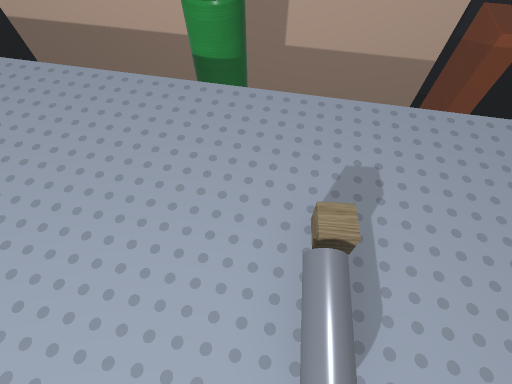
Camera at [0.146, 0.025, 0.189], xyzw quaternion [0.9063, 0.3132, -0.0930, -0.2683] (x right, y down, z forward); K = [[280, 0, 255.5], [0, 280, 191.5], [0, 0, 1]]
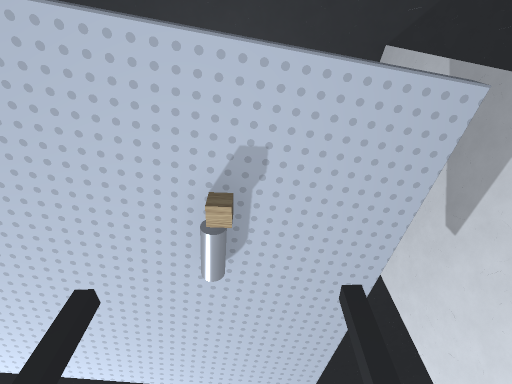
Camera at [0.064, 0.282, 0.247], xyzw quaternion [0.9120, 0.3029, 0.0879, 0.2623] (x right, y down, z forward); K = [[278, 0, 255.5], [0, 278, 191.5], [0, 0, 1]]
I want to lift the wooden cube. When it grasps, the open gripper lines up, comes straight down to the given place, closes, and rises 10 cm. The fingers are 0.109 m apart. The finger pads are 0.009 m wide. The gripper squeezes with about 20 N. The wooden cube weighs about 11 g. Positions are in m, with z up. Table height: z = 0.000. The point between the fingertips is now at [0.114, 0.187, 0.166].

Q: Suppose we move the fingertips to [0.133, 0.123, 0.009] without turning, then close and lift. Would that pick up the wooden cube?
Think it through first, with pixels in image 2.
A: Open fingertips: [165, 208] and [269, 206]
Their height above the table: 0.009 m
Way in: clear.
The fingers overlap it by 0.017 m from their tips.
Width at the pads: 0.025 m
Once gripped, the pads press on it head-on.
Weight: about 11 g
Center of mass: [220, 209], 0.001 m horizontally from the middle of where it's gripped
The pads can hold that.
Answer: Yes

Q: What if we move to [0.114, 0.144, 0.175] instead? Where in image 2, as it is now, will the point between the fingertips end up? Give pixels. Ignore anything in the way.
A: [168, 355]

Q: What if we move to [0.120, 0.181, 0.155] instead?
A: [223, 286]
